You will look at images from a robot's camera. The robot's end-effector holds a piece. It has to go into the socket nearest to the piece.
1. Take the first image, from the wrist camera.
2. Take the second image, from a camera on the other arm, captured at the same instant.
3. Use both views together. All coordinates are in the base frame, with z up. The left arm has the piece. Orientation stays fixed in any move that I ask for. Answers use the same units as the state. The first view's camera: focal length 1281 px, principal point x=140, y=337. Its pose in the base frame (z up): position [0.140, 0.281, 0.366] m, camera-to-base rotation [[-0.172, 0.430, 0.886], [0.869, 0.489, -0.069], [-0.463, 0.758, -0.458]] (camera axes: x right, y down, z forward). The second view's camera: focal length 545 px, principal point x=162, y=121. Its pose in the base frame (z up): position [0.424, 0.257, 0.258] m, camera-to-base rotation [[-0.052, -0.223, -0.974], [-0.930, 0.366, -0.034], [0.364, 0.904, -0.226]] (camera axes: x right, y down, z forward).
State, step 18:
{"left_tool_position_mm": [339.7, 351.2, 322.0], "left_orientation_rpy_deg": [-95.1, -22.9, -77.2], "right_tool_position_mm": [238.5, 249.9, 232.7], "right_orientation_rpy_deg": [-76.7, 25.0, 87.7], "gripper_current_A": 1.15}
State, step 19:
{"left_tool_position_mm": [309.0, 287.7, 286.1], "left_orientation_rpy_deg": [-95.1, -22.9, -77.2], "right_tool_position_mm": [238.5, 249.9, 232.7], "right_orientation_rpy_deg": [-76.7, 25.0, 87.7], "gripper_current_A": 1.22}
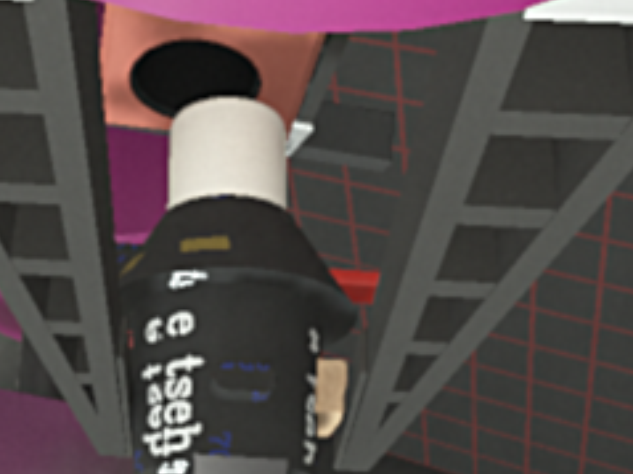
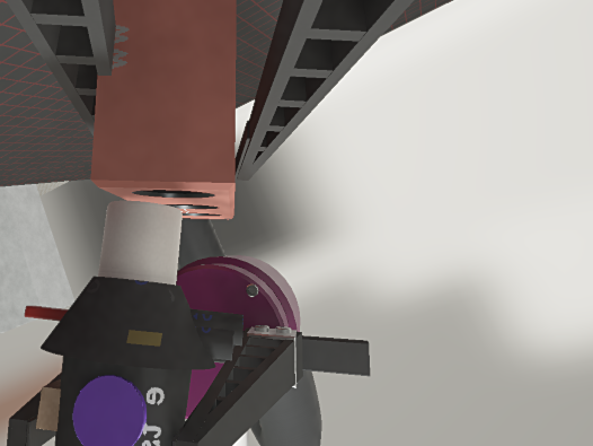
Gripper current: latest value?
1.22 A
